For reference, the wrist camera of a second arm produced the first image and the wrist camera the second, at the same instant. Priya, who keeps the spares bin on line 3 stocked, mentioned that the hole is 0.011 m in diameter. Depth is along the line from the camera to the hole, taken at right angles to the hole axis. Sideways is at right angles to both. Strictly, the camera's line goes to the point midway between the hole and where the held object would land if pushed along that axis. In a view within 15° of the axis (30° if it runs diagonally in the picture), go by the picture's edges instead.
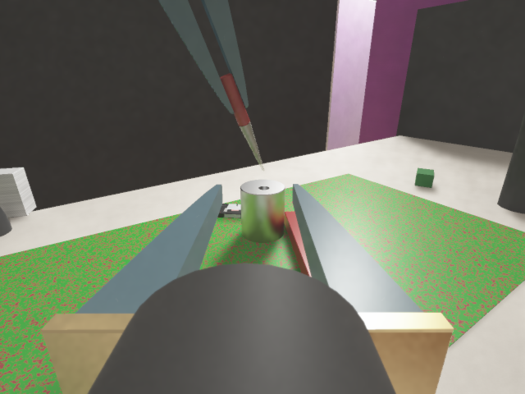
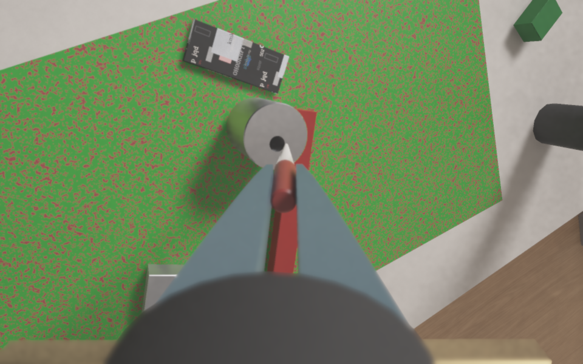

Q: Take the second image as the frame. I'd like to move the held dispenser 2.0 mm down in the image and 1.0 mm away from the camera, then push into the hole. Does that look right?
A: Not yet. Swing the held dispenser's rear end 13.6 degrees up in the image and 17.2 degrees away from the camera, pivoting on its tip. Then make that move, and push it straight in.

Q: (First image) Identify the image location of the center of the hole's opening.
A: [264, 188]

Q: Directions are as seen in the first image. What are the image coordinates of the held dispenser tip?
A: [263, 170]

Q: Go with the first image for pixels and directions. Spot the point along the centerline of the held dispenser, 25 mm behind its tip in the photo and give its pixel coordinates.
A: [254, 147]

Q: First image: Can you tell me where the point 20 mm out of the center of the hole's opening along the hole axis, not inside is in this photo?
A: [263, 168]

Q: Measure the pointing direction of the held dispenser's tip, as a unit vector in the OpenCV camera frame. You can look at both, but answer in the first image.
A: [0.34, 0.80, 0.49]

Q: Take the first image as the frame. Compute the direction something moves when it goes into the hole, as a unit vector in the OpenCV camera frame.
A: [0.00, 0.93, 0.38]

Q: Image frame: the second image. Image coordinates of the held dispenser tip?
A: [286, 145]

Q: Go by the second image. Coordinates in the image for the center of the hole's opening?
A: [277, 143]

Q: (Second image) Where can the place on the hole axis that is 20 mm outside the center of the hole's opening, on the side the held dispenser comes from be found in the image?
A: [287, 149]

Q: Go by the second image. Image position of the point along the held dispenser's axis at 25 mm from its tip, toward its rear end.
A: [285, 156]

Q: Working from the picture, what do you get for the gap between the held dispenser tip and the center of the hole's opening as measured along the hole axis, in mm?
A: 17.4

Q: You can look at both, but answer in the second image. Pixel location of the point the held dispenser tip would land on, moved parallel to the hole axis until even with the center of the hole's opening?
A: [277, 140]

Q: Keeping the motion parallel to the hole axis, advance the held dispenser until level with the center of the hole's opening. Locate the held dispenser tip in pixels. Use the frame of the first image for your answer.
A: [263, 187]

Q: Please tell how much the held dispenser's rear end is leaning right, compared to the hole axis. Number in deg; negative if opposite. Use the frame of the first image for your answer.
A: -19.8

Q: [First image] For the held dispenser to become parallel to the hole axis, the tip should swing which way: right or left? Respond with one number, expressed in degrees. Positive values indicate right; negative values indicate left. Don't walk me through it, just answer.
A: -19.8

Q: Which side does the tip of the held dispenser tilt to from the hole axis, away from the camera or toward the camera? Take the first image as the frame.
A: Away

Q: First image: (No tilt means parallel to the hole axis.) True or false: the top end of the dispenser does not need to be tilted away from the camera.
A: False

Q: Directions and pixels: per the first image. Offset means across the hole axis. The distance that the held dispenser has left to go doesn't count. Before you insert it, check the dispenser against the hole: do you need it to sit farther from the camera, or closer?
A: Closer

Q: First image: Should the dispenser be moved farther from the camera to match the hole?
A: No
